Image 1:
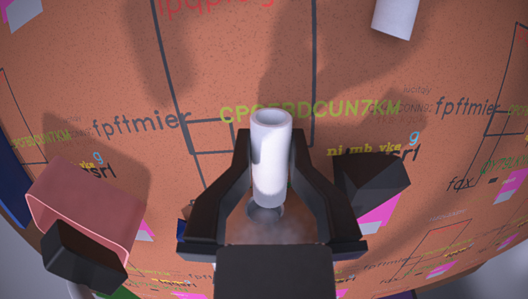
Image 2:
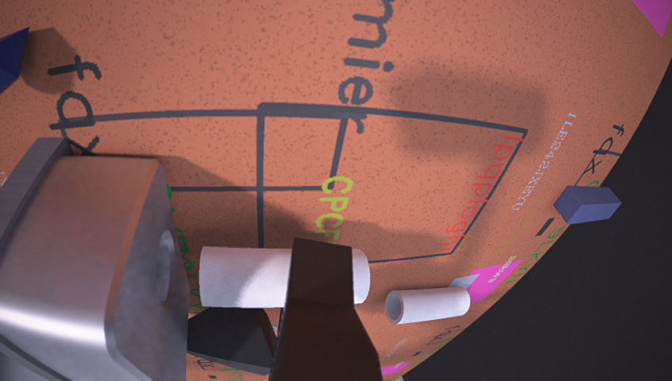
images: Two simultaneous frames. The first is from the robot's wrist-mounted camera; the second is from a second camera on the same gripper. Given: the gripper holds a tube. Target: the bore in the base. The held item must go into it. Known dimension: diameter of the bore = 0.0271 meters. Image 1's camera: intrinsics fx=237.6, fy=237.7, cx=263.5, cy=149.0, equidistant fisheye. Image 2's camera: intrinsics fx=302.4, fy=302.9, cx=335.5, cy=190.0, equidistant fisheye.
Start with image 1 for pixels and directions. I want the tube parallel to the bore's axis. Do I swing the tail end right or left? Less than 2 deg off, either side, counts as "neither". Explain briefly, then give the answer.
Leading end at [269, 195]
50 mm back along its center line: [270, 139]
If it were straight, that would be at [270, 139]
The difference has a component of 0.0 px left
At about 1.66 px/mm, that's 0.0 / 1.66 = 0.0 mm
Its tail end leans asin(0.0 / 50) = 0° that way
So: neither
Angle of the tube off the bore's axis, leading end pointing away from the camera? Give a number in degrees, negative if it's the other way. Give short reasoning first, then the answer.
If it were straight, the tube would be seen about 41° from end-on
It's seen about 41° from end-on
Its tail end leans 41 - 41 = 0°
So: 0
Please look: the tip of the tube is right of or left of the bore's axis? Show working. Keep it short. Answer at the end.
Leading end at [269, 195], bore at [264, 208]
Gap along the axis ≈ 14.6 mm
Pushed straight in, it lands at [269, 207]
Its miss has a component of 4.9 px right
Scale that way ≈ 1.28 px/mm
Offset = 4.9 / 1.28 = 3.8 mm
So: right
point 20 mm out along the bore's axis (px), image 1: [264, 191]
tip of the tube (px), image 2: [203, 276]
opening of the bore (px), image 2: [166, 270]
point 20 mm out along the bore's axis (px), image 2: [215, 272]
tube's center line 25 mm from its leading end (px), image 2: [264, 278]
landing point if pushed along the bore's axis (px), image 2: [168, 274]
